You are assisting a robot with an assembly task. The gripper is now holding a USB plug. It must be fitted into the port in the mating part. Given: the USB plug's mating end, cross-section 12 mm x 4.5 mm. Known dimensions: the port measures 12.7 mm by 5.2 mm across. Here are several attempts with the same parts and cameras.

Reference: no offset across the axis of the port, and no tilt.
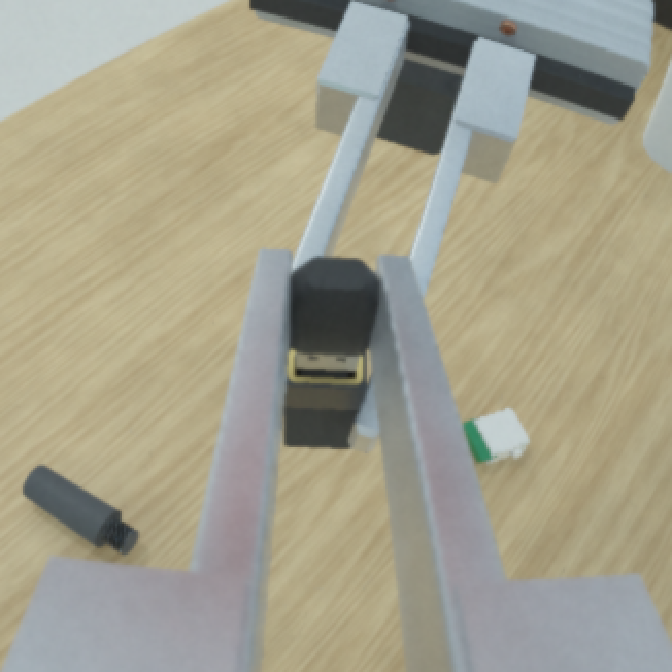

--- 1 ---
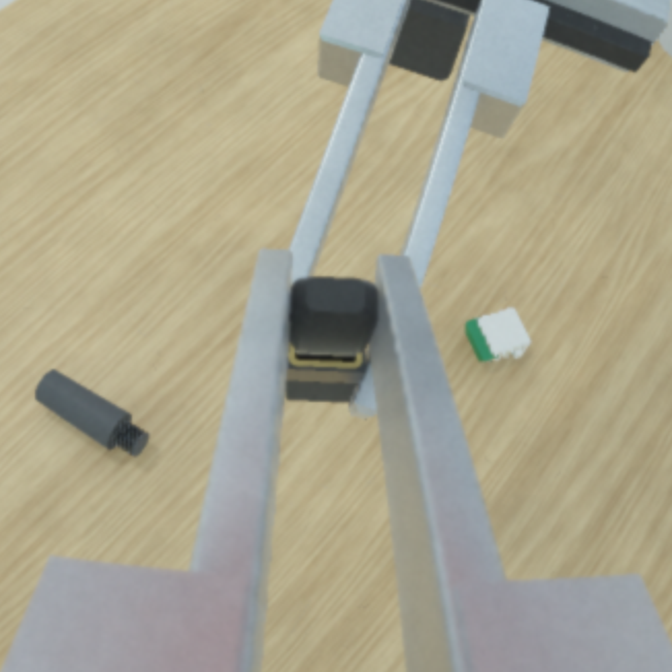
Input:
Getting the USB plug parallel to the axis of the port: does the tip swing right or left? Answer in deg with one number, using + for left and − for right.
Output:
0
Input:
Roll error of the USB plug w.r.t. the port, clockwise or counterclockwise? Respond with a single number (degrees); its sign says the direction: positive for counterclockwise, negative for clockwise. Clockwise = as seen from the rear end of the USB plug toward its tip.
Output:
0
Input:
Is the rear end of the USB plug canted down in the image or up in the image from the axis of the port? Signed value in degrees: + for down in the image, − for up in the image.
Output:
0
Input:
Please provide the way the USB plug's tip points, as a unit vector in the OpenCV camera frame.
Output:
[0.00, 0.33, 0.95]

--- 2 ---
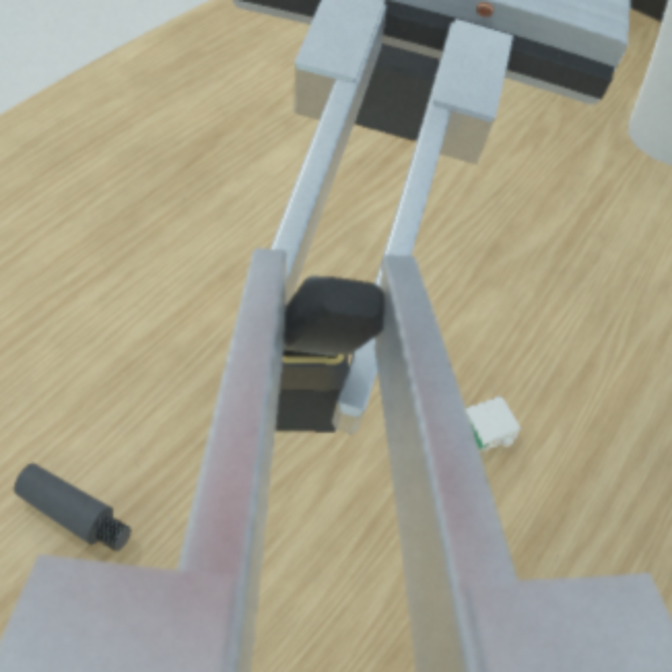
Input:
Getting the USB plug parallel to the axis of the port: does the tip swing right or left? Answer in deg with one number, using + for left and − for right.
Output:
-11
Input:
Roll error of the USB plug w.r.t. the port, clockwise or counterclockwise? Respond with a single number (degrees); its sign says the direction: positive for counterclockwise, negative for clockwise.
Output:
-3
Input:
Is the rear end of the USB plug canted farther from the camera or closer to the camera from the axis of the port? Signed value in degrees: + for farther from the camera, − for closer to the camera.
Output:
-12
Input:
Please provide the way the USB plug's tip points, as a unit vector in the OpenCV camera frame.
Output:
[-0.19, 0.30, 0.94]

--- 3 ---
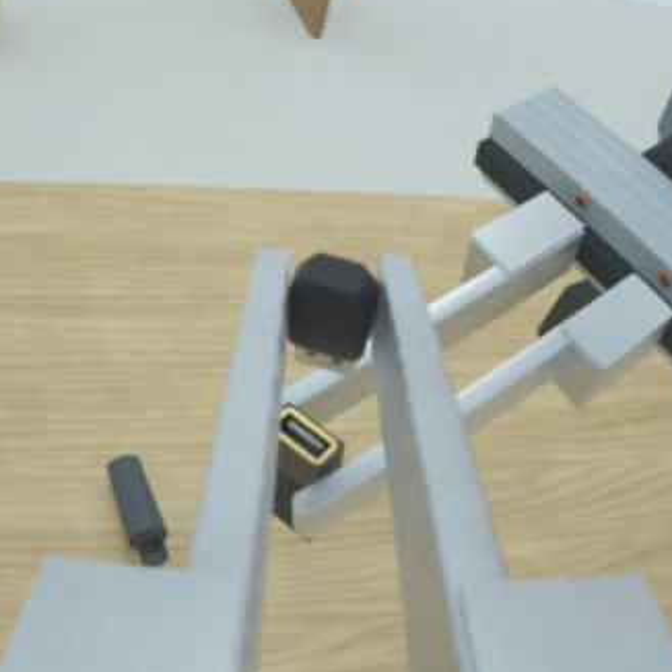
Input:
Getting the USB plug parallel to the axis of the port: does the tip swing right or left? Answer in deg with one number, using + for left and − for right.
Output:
0
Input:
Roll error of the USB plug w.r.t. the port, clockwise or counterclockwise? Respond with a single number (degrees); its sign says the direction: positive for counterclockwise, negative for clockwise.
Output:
+23
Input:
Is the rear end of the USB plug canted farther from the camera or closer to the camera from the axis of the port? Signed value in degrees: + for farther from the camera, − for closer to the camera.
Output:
-12
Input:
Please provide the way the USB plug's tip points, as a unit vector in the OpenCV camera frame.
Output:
[-0.01, 0.50, 0.86]
